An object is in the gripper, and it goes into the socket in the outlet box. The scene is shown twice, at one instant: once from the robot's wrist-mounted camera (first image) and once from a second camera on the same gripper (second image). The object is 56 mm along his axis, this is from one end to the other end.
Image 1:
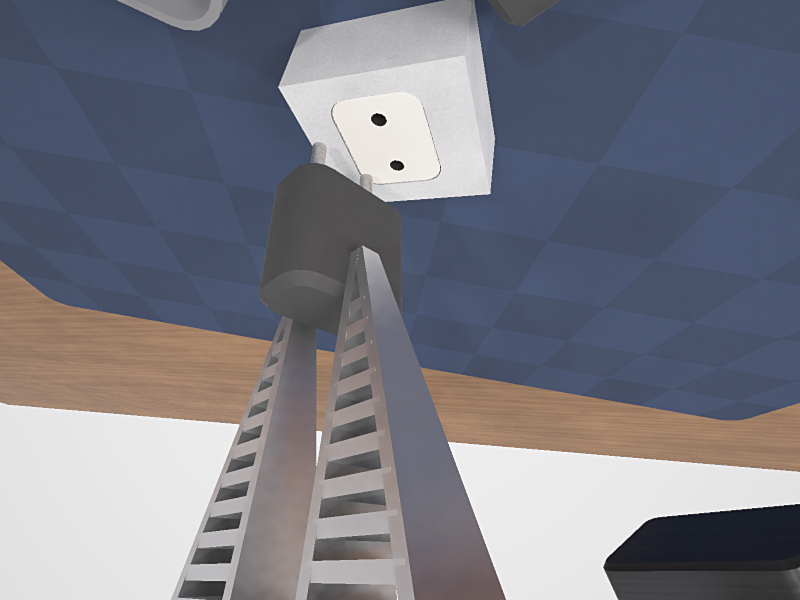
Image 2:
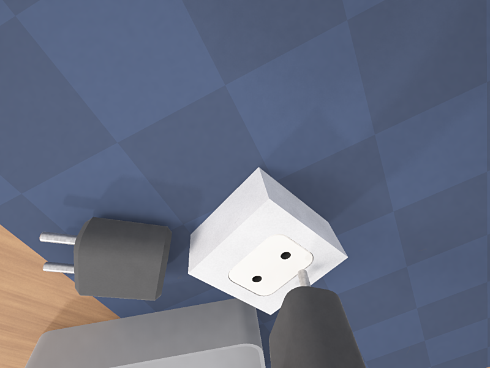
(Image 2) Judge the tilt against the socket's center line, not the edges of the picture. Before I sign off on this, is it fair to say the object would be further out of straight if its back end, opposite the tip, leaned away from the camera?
No
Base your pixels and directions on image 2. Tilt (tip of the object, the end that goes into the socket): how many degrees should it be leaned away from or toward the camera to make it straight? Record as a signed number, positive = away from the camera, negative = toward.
-8.1°
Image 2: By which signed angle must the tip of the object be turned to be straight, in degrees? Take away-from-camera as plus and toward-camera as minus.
-8.1°
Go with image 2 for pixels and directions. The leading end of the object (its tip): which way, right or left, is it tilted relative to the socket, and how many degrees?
Right, 4.6°
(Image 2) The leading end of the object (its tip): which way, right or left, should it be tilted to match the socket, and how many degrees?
Left, 4.6°
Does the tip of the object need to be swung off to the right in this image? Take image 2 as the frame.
No.
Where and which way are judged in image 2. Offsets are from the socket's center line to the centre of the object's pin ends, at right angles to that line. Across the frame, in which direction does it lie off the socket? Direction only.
right
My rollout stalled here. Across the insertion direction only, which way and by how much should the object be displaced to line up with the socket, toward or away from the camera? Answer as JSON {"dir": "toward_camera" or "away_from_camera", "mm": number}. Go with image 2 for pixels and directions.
{"dir": "toward_camera", "mm": 11.9}
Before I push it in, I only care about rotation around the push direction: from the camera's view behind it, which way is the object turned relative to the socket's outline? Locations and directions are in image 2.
Counterclockwise
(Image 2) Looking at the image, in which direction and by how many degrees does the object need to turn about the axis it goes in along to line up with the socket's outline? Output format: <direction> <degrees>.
clockwise 29.2
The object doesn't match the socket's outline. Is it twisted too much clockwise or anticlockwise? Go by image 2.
anticlockwise
